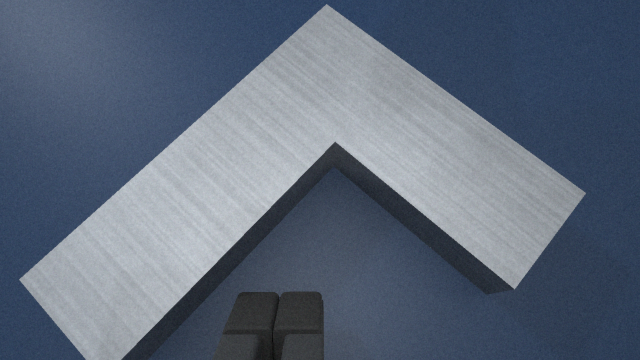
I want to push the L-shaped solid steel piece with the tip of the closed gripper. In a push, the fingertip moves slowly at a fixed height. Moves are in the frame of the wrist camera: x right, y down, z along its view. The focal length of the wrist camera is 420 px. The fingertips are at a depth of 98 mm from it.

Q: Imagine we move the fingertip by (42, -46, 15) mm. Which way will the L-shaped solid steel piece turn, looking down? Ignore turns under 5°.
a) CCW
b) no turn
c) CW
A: a
